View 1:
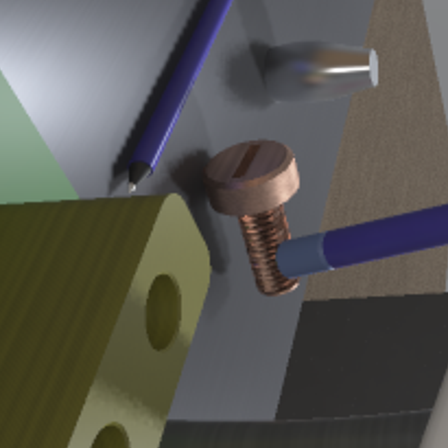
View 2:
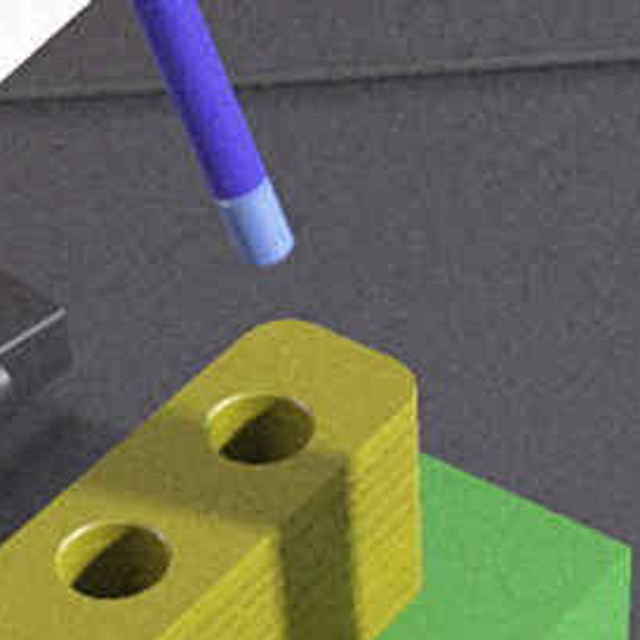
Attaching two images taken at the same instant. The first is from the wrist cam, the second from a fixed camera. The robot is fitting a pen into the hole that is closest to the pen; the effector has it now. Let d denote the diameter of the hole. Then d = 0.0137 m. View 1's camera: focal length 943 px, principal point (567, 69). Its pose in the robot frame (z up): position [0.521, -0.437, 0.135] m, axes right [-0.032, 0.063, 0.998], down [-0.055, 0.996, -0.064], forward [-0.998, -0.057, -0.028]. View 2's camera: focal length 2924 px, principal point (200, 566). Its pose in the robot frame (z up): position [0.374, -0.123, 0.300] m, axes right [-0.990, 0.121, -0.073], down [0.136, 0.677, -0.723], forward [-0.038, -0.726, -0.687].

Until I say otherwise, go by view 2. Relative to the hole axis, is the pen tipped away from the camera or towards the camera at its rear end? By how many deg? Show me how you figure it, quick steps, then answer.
If it were straight, the pen would be seen about 53° from end-on
It's seen about 62° from end-on
Its rear end leans 62 - 53 = 9° away from the camera, so its leading end points towards the camera
Answer: Away, 9 degrees

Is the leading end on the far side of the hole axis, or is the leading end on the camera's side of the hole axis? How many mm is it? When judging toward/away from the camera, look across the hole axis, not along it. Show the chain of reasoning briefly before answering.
View 2: leading end at (269, 256), hole at (259, 427)
View 1: leading end at (284, 260), hole at (164, 311)
Let g be the gap along the axis, d the offset away from view 2's camera, and s the offset to the right in view 2
s ≈ 2.8 mm
In view 2 it looks 21.2 mm out along the axis: 0.76 g + 0.65 d = 21.2
In view 1 it looks -8.0 mm across the axis (down is positive): -1.0 d - 0.08 s = -8.0
Solving: g = 21.2 mm, d = 7.8 mm
Answer: Far side, 7.8 mm

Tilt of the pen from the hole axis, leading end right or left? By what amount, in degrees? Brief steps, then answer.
Leading end at (269, 256)
30 mm back along its center line: (183, 50)
If it were straight, that would be at (254, 54)
The difference has a component of 71.3 px left
At about 8.37 px/mm, that's 71.3 / 8.37 = 8.5 mm
Its rear end leans asin(8.5 / 30) = 16° that way, so its leading end points right
Answer: Right, 16 degrees

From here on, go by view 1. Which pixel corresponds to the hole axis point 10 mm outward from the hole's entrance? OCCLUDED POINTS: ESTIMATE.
(218, 308)

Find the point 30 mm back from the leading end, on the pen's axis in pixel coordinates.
(426, 228)

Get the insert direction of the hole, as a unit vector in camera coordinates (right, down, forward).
[-1.00, 0.06, 0.03]

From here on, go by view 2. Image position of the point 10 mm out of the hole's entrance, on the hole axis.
(255, 367)

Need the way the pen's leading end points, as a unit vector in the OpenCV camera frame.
[0.36, 0.76, 0.54]

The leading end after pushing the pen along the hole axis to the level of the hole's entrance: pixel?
(278, 386)

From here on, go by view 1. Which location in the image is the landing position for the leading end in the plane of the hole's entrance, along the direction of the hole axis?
(171, 267)

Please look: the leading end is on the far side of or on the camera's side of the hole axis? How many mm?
Far side, 2.4 mm

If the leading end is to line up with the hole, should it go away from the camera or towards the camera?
Towards
